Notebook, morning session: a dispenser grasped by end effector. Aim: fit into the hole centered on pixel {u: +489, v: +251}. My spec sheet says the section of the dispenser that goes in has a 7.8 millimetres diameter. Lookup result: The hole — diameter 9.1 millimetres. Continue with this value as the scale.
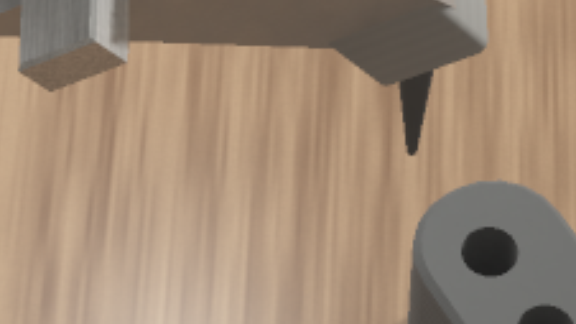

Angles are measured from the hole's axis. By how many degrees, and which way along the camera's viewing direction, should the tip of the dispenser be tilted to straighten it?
5° away from the camera

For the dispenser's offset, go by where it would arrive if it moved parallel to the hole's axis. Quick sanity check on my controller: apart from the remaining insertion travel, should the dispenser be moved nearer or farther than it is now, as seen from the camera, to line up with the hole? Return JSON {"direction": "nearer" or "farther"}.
{"direction": "nearer"}

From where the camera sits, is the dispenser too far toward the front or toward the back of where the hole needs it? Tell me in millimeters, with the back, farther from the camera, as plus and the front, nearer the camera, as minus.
+2.0 mm

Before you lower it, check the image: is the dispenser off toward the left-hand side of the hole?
Yes

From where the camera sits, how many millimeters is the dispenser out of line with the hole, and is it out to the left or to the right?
13.3 mm, to the left

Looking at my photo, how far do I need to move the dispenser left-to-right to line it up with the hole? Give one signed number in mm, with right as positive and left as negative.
+13.3 mm
